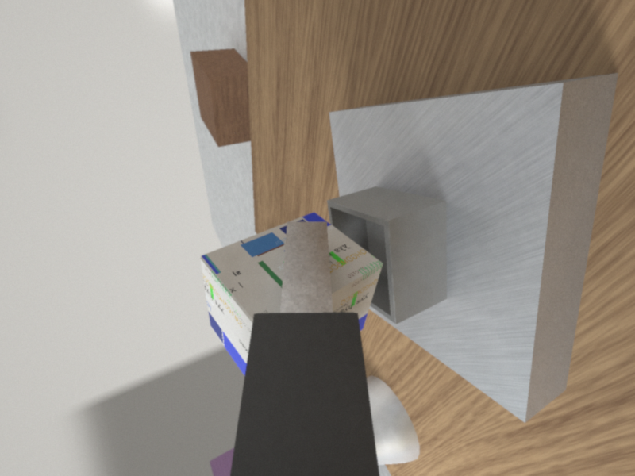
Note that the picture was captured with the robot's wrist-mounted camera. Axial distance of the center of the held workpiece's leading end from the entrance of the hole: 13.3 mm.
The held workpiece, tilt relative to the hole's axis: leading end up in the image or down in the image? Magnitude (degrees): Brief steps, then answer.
Leading end at (339,270)
50 mm back along its center line: (236,326)
If it were straight, that would be at (226,314)
The difference has a component of 14.7 px down in the image
At about 2.79 px/mm, that's 14.7 / 2.79 = 5.3 mm
Its rear end leans asin(5.3 / 50) = 6° that way, so its leading end points up in the image
Answer: up, 6 degrees
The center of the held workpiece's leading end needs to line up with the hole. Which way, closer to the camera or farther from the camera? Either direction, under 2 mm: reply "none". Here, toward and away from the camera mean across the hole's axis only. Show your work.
Leading end at (339,270), hole at (358,257)
Gap along the axis ≈ 13.3 mm
Pushed straight in, it lands at (364,260)
Its miss has a component of 4.8 px closer to the camera
Scale that way ≈ 1.07 px/mm
Offset = 4.8 / 1.07 = 4.5 mm
Answer: farther
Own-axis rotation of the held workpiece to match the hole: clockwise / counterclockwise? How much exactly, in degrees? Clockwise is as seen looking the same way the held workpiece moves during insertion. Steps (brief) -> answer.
Across its leading end, its midline runs from (311,246) to (371,297)
Matched to the hole, that would run from (312,260) to (373,283)
So it's rolled about 22° clockwise
Answer: counterclockwise, 22 degrees
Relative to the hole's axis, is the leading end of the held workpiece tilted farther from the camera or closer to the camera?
farther
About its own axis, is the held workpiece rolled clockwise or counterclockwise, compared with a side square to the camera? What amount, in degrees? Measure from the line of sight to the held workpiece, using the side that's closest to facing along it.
counterclockwise, 34 degrees
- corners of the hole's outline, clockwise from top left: (330,206), (383,226), (390,316), (340,280)
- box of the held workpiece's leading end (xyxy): [308, 213, 382, 326]
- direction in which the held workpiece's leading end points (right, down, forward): [0.76, -0.34, 0.56]
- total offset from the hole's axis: 5.0 mm
